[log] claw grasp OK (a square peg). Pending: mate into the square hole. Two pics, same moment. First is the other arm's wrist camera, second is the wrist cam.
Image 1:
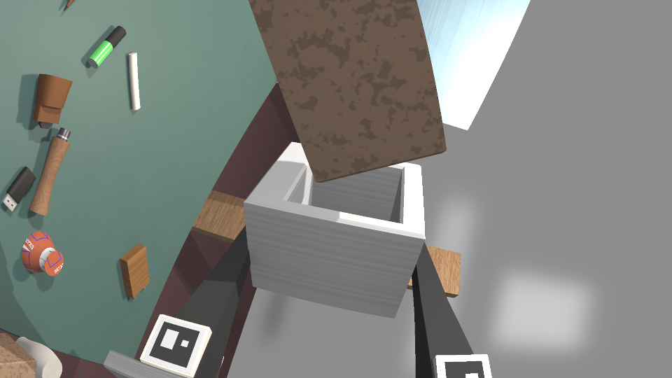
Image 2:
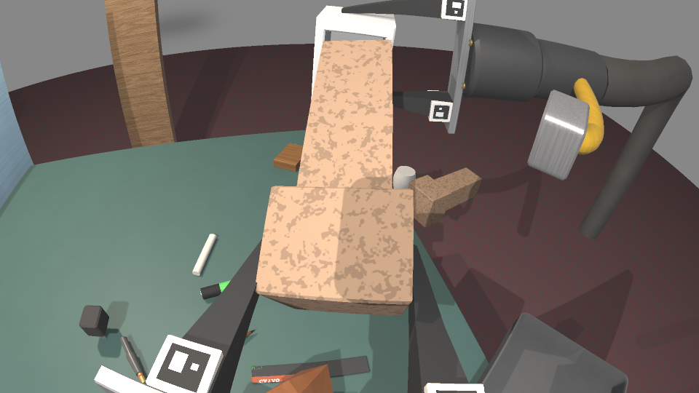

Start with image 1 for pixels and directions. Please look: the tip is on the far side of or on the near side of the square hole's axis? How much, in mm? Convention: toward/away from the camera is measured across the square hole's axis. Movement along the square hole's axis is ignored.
Near side, 5.7 mm

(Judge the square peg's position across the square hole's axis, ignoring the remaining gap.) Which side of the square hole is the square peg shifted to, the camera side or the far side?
The camera side, 5.7 mm.

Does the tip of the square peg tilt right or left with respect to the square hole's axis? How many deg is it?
Right, 22°

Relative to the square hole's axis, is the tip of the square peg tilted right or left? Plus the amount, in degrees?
Right, 22°

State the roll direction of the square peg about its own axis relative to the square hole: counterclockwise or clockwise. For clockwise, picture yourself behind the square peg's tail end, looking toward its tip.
Counterclockwise

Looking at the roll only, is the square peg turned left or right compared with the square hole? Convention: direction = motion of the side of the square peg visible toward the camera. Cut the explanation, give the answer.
Right

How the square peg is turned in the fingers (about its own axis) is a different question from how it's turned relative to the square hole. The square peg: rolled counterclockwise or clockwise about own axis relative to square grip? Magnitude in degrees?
Counterclockwise, 9°

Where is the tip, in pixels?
[376, 142]

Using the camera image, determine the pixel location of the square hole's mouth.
[351, 181]

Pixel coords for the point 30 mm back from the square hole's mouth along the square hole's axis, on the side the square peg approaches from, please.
[362, 104]

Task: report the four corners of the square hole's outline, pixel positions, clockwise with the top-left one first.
[315, 151], [402, 167], [400, 221], [286, 198]

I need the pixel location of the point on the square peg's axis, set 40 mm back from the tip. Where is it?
[341, 23]

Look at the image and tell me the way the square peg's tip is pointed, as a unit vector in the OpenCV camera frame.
[0.29, 0.82, 0.49]

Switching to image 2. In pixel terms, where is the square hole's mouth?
[351, 61]

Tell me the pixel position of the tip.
[359, 63]

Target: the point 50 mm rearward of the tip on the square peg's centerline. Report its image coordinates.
[354, 130]

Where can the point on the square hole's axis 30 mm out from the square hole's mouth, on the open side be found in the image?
[347, 79]

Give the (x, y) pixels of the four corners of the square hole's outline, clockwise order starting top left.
[325, 31], [385, 38], [376, 91], [320, 84]

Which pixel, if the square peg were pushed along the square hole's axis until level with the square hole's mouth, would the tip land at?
[361, 53]

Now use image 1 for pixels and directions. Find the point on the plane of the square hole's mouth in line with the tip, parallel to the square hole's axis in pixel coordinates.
[367, 191]

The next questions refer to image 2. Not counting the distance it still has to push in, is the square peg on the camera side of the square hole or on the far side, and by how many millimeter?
On the camera side, 7.1 mm.
